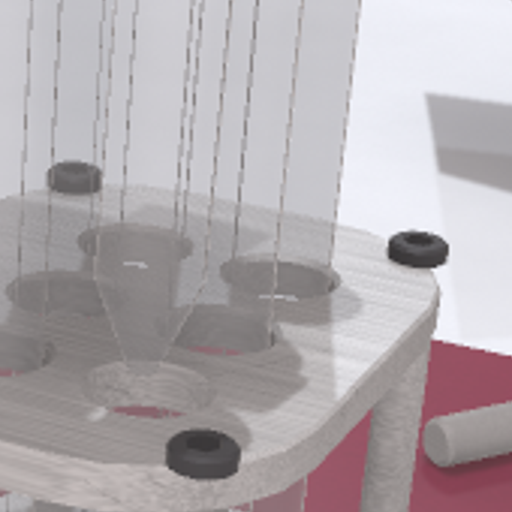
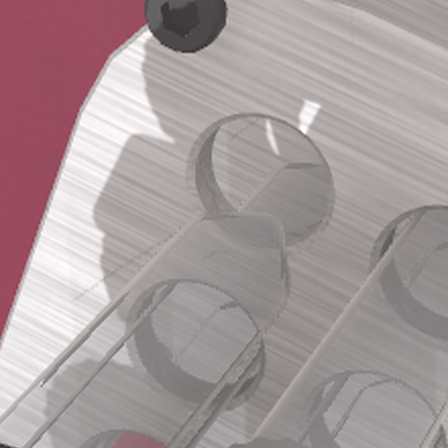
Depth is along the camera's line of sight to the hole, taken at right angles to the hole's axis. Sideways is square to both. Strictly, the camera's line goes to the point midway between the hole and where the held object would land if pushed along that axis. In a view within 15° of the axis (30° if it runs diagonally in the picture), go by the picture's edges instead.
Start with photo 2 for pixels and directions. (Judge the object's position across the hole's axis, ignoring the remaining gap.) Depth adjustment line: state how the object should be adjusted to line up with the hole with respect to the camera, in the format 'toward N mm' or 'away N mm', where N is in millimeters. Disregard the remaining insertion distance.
toward 2.1 mm
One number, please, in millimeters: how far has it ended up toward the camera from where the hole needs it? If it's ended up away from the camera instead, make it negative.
-2.1 mm
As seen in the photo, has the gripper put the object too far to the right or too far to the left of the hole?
It has put it too far to the right.
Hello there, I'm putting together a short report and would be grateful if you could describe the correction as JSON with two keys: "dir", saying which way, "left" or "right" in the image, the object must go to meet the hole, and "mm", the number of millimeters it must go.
{"dir": "left", "mm": 2.5}
